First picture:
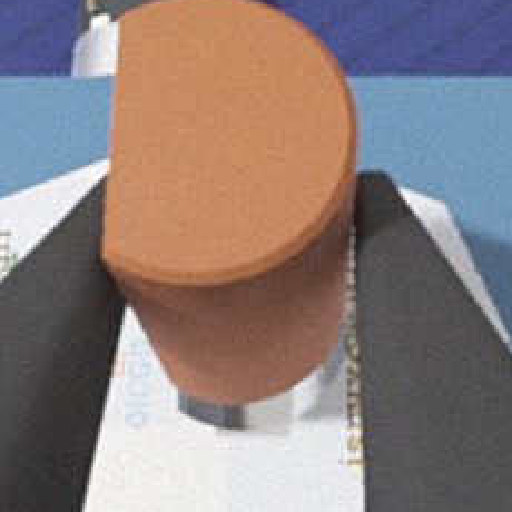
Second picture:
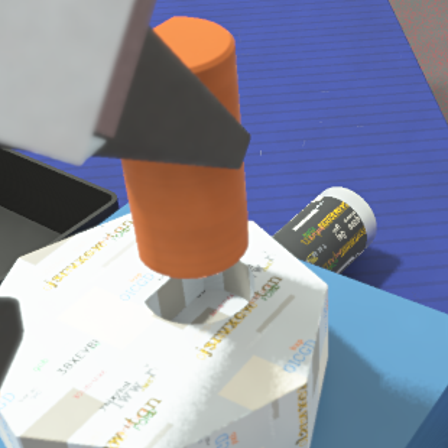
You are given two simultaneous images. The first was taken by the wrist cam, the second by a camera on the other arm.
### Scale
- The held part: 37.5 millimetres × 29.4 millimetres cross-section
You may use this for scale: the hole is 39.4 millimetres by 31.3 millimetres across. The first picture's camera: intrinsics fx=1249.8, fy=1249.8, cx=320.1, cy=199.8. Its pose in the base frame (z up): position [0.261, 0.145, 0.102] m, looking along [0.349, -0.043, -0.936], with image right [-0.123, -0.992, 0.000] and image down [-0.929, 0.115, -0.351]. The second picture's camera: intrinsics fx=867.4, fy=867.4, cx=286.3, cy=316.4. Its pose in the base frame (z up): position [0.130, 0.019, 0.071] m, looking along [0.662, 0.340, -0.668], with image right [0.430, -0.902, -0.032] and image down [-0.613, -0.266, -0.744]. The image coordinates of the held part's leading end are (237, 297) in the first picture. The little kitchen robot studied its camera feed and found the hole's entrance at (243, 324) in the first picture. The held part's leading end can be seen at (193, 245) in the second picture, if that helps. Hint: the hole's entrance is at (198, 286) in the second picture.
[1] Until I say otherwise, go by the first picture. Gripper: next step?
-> It's lined up and straight, so push it straight in.

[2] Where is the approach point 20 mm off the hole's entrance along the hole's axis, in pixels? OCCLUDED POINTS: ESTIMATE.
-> (236, 293)

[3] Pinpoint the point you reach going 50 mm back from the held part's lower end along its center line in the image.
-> (213, 192)

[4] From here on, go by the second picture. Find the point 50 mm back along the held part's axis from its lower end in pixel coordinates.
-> (176, 110)

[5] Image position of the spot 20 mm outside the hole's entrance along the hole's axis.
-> (192, 240)

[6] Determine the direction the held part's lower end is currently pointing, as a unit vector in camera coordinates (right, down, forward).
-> [0.03, 0.74, 0.67]

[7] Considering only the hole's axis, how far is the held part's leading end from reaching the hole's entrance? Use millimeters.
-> 17.7 mm

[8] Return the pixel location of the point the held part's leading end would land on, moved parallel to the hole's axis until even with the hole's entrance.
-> (198, 286)

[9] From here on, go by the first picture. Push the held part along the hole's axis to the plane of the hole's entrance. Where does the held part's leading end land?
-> (243, 324)
